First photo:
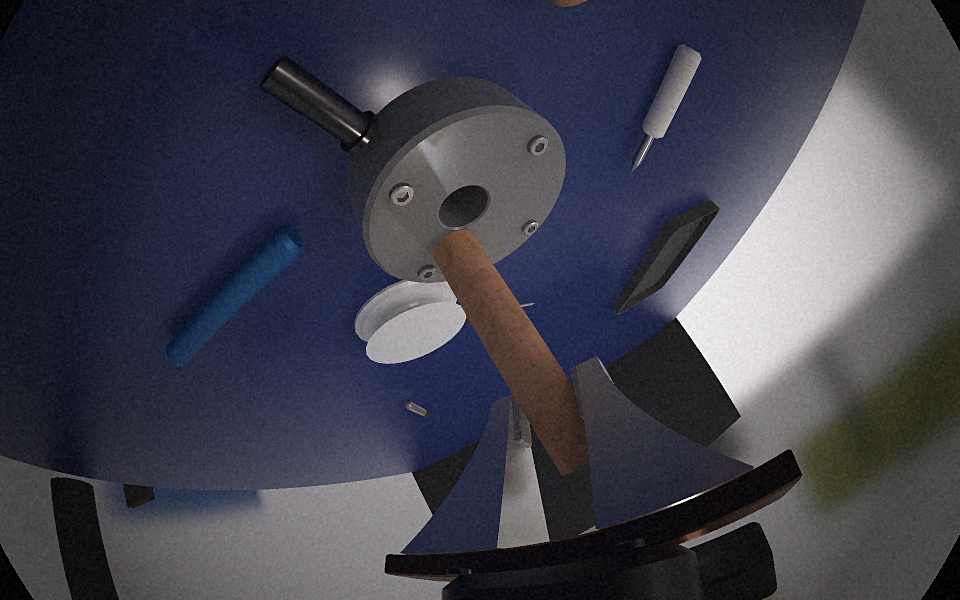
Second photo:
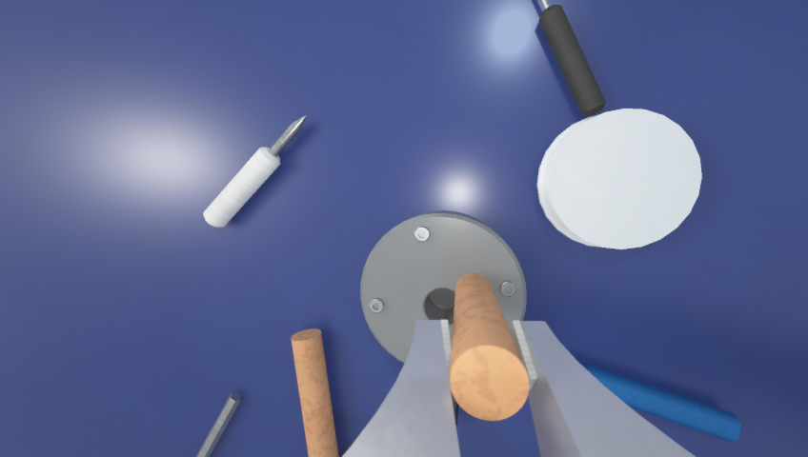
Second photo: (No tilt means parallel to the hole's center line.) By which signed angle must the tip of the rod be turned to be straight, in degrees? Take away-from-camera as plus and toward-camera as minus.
-2.6°
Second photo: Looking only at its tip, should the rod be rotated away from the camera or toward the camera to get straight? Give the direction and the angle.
Toward the camera, 2.6°
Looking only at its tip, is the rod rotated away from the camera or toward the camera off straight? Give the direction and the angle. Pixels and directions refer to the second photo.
Away from the camera, 2.6°
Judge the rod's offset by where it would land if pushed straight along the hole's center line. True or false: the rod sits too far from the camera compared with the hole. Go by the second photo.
False
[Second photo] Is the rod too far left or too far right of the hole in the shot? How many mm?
Right, 12.9 mm
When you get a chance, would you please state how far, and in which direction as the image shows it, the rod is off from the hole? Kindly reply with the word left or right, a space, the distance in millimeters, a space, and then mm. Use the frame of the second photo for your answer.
right 12.9 mm
